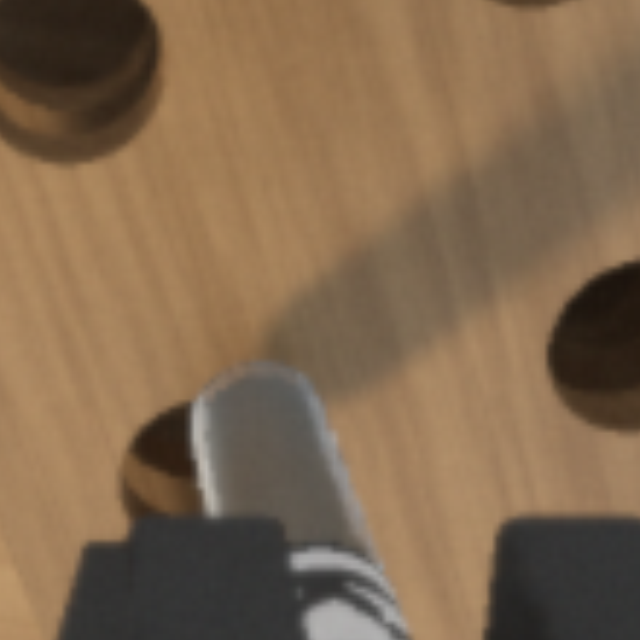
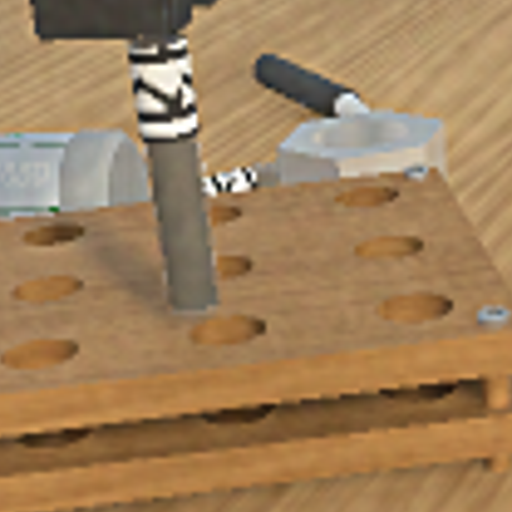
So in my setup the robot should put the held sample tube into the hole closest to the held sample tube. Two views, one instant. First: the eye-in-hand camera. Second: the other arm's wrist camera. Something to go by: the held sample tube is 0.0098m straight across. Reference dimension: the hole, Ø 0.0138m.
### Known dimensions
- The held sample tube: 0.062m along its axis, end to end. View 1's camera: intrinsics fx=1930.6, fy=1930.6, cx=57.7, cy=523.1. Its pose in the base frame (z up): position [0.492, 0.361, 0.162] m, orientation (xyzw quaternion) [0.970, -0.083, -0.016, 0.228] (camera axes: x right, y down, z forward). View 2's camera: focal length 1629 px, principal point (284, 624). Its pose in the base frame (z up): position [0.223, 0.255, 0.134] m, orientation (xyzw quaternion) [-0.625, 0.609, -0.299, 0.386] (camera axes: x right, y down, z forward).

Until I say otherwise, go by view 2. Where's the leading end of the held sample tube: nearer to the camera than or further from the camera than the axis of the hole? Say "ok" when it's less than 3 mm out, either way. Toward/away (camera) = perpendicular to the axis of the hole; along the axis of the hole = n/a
Further
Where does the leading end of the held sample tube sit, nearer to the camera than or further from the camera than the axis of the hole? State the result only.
Further
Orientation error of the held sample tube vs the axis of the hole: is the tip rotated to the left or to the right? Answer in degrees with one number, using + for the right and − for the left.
1
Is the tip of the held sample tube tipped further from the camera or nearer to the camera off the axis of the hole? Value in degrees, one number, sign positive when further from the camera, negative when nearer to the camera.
-1
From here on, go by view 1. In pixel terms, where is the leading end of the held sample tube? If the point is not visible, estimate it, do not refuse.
(256, 418)
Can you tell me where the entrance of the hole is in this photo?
(208, 481)
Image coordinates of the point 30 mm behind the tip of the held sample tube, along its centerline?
(310, 609)
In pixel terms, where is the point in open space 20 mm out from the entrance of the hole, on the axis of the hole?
(231, 607)
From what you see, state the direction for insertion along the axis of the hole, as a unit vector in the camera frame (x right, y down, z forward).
[-0.01, -0.44, 0.90]
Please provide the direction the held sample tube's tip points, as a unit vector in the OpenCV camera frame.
[-0.02, -0.43, 0.90]
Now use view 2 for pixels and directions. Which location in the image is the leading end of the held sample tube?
(195, 307)
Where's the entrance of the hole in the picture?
(227, 330)
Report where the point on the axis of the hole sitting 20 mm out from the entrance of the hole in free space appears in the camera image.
(214, 220)
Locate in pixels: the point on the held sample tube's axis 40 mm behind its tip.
(162, 79)
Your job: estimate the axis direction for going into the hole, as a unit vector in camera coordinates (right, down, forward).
[0.10, 0.85, 0.52]
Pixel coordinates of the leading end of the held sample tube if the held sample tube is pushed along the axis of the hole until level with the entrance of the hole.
(197, 324)
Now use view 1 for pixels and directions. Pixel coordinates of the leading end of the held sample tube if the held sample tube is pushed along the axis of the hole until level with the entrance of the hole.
(252, 402)
